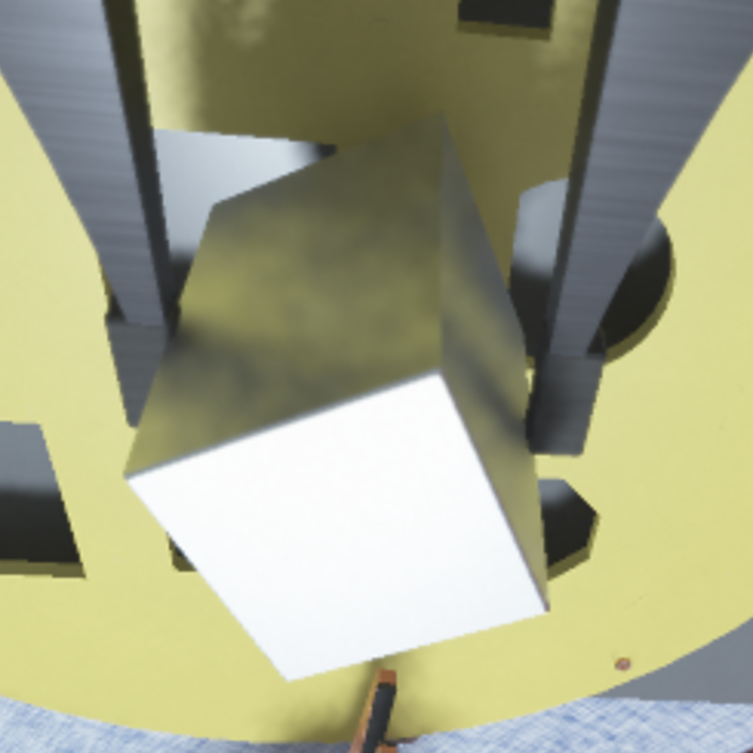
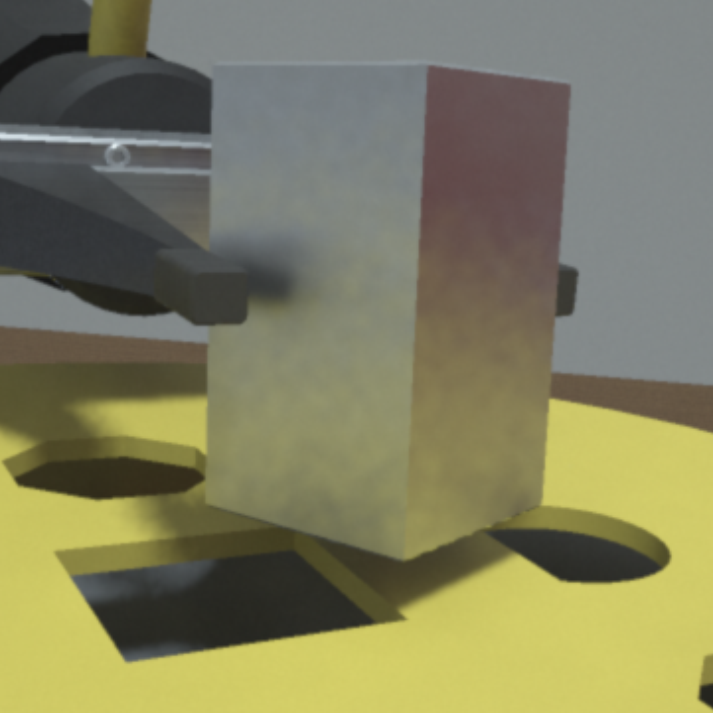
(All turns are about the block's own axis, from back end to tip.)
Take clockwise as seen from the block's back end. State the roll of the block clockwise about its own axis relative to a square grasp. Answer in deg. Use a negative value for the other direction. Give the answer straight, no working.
-26
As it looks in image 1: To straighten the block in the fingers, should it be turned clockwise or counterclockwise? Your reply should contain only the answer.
clockwise
